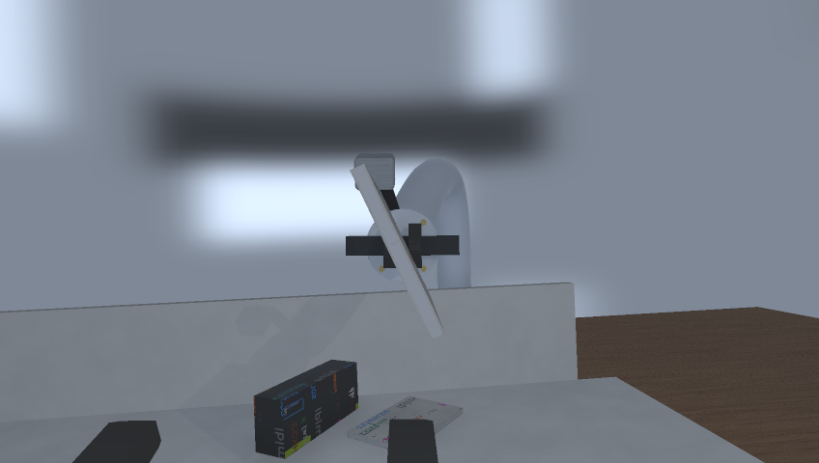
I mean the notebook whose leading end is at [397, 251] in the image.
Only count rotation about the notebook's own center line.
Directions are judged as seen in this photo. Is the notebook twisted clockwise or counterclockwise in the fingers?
counterclockwise
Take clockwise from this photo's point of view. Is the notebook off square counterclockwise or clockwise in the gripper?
counterclockwise
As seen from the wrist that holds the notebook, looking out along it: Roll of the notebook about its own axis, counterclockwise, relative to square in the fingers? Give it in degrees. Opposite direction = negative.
-25.2
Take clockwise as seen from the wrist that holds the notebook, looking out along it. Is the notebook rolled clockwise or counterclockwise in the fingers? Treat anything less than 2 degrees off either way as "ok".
clockwise
